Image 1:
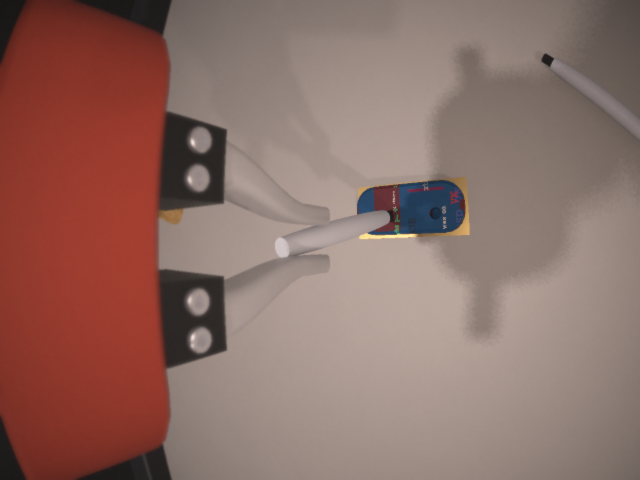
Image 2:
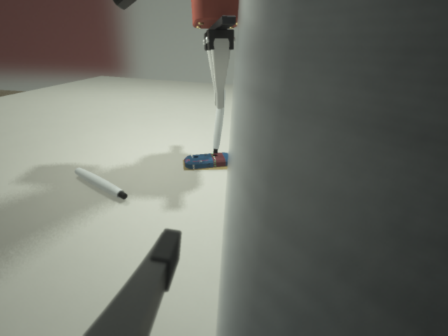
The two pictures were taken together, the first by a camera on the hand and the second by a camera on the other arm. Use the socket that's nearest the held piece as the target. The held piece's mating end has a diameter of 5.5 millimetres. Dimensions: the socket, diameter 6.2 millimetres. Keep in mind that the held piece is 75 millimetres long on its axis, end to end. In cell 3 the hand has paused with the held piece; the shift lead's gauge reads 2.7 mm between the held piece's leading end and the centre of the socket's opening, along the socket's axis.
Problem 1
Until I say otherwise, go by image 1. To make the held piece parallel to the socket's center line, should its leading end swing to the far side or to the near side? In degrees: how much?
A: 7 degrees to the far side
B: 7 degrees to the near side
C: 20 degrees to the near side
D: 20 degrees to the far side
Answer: A
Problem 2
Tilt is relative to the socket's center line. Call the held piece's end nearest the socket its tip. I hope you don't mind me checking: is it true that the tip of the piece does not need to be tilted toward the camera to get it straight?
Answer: Yes
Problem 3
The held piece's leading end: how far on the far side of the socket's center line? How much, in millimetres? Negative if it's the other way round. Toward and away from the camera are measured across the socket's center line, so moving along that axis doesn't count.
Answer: 0
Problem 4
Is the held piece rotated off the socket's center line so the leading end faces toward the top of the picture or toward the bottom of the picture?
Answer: up
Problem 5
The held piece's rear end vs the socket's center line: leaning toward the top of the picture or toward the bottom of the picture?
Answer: down
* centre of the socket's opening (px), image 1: (391, 216)
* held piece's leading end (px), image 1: (389, 215)
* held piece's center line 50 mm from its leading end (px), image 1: (328, 234)
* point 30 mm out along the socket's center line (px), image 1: (368, 211)
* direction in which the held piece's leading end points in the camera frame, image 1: [0.66, -0.20, 0.73]
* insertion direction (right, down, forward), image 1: [0.54, 0.00, 0.84]
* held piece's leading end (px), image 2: (215, 153)
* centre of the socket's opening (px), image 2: (215, 155)
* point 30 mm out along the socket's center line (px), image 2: (214, 132)
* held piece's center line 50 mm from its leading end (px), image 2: (220, 112)
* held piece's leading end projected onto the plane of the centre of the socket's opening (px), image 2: (215, 155)
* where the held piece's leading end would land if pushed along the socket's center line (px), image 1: (391, 216)
